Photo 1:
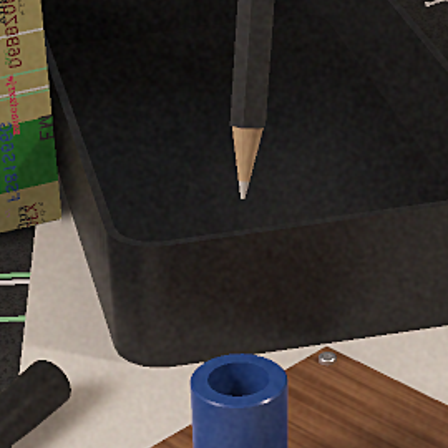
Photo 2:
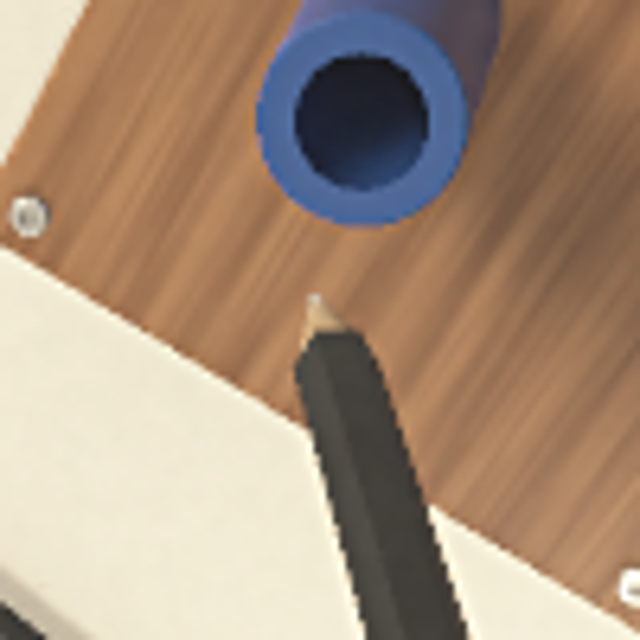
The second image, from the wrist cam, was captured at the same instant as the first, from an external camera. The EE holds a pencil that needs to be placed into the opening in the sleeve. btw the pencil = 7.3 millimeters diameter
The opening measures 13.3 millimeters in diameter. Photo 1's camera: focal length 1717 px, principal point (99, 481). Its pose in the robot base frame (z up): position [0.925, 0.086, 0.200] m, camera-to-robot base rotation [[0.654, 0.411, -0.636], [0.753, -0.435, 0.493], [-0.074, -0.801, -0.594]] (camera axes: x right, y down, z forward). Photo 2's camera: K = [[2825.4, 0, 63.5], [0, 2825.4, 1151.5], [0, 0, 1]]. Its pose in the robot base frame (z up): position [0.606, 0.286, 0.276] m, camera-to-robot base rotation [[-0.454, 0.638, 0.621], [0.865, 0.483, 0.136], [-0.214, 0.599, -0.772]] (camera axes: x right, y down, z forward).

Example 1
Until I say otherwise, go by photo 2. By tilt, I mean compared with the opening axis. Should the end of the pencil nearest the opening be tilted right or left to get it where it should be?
right
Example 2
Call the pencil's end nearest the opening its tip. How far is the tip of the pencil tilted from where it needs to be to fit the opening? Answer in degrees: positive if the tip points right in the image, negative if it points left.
-14.4°
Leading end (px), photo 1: (242, 198)
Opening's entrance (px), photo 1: (238, 379)
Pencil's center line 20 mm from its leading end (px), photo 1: (249, 98)
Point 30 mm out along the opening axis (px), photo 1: (234, 256)
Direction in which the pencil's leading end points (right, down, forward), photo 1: [-0.03, 0.92, 0.39]
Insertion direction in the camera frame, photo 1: [0.07, 0.80, 0.59]
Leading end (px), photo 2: (315, 297)
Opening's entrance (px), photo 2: (361, 122)
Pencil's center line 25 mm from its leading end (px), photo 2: (351, 418)
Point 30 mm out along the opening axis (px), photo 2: (317, 229)
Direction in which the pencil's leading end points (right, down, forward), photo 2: [-0.05, -0.62, 0.78]
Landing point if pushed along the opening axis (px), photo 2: (377, 139)
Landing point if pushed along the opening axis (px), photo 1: (247, 375)
